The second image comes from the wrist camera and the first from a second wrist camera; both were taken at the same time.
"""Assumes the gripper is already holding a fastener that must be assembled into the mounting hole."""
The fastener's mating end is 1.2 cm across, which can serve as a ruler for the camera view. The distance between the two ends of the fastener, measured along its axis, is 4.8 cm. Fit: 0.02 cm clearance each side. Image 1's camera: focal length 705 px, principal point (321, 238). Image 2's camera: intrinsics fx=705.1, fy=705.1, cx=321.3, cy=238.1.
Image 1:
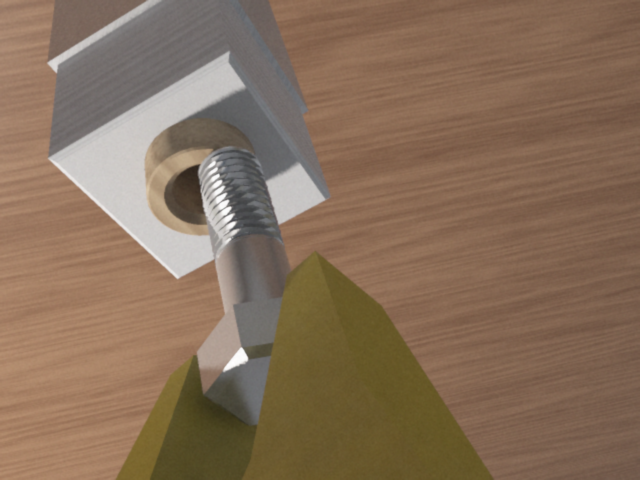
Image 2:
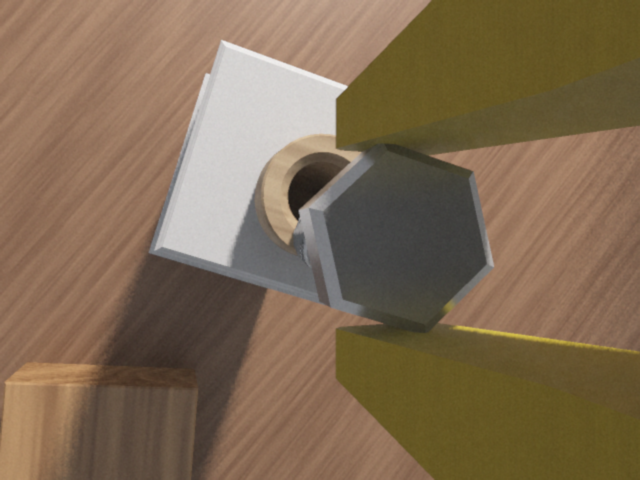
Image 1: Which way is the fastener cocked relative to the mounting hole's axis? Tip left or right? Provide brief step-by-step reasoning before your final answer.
Tip at (229, 170)
30 mm back along its center line: (258, 290)
If it were straight, that would be at (252, 287)
The difference has a component of 5.6 px right
At about 6.44 px/mm, that's 5.6 / 6.44 = 0.9 mm
Its rear end leans asin(0.9 / 30) = 2° that way, so its tip points left
Answer: Left

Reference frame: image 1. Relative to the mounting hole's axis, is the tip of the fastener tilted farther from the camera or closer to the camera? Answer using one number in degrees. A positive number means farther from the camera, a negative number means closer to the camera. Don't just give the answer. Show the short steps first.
Tip at (229, 170)
30 mm back along its center line: (258, 290)
If it were straight, that would be at (252, 287)
The difference has a component of 4.0 px farther from the camera
At about 4.32 px/mm, that's 4.0 / 4.32 = 0.9 mm
Its rear end leans asin(0.9 / 30) = 2° that way, so its tip points closer to the camera
Answer: -2

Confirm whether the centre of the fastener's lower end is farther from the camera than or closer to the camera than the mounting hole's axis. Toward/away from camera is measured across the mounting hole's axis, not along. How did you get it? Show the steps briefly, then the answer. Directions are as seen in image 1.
Image 1: tip at (229, 170), mounting hole at (205, 194)
Image 2: tip at (326, 238), mounting hole at (324, 196)
Let g be the gap along the axis, d the offset away from image 1's camera, and s the offset to the right in image 1
s ≈ 5.2 mm
In image 1 it looks -3.8 mm out along the axis: 0.64 g + 0.77 d - 0.02 s = -3.8
In image 2 it looks 7.1 mm across the axis (down is positive): -0.85 d + 0.53 s = 7.1
Solving: g = 0.4 mm, d = -5.1 mm
Answer: Closer

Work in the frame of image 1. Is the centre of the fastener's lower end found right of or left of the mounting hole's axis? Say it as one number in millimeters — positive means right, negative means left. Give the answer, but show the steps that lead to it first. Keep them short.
Tip at (229, 170), mounting hole at (205, 194)
Gap along the axis ≈ 0.4 mm
Pushed straight in, it lands at (229, 169)
Its miss has a component of 27.7 px right
Scale that way ≈ 5.37 px/mm
Offset = 27.7 / 5.37 = 5.2 mm
Answer: 5.2
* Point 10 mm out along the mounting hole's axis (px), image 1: (210, 229)
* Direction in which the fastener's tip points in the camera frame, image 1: [-0.24, -0.69, 0.68]
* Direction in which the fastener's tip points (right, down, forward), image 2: [-0.17, 0.00, 0.99]
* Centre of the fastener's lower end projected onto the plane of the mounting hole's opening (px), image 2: (325, 238)
